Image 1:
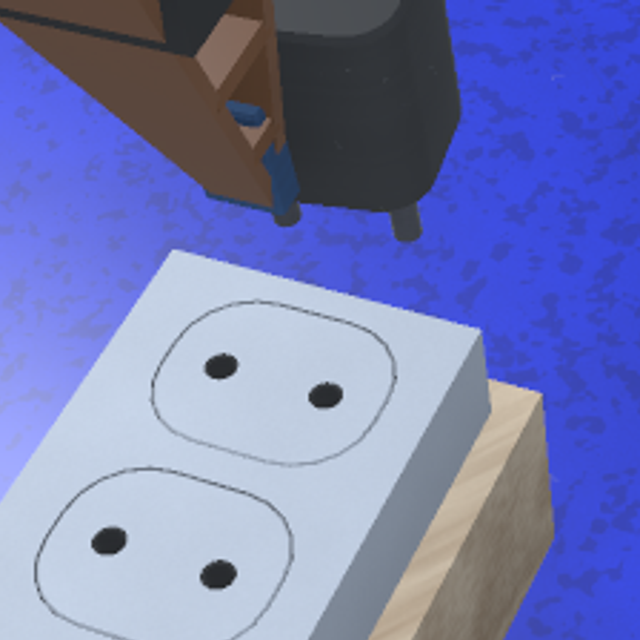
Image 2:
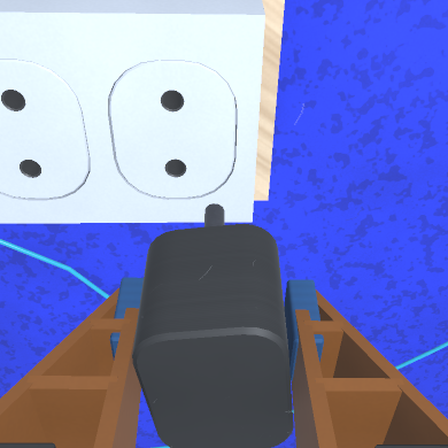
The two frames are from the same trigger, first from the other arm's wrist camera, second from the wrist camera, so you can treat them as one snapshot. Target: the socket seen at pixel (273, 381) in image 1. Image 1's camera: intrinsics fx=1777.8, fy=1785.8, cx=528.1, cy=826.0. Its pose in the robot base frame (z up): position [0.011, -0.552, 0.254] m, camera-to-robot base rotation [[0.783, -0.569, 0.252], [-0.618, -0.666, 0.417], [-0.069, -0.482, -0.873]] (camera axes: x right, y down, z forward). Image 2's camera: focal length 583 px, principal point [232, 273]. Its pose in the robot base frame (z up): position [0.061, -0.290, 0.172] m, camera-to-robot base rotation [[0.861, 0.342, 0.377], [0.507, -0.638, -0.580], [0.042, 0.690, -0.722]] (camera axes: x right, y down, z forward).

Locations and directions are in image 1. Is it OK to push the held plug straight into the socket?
No. Roll the held plug 7.5° clockwise, as seen from its back end. Move the held plug 17 mm to the left and 1 mm nearer to the camera. Then push it straight in.

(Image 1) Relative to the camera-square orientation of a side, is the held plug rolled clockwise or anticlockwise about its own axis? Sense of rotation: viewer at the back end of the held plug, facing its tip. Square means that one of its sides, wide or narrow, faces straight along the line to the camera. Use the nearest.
Clockwise

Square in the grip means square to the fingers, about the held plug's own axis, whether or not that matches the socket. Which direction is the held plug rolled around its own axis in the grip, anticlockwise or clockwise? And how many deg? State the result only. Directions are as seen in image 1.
7.5° anticlockwise
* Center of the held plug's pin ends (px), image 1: [348, 226]
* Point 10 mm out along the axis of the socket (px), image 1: [260, 335]
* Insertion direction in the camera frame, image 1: [0.07, 0.48, 0.87]
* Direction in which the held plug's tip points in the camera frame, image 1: [0.10, 0.46, 0.88]
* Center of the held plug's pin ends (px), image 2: [219, 242]
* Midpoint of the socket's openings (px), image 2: [174, 136]
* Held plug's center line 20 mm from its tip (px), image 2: [219, 303]
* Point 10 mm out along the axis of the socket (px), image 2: [172, 158]
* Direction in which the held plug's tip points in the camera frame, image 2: [-0.01, -0.68, 0.74]
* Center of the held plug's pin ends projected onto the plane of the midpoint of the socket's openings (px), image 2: [217, 179]
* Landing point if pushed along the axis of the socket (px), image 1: [373, 352]
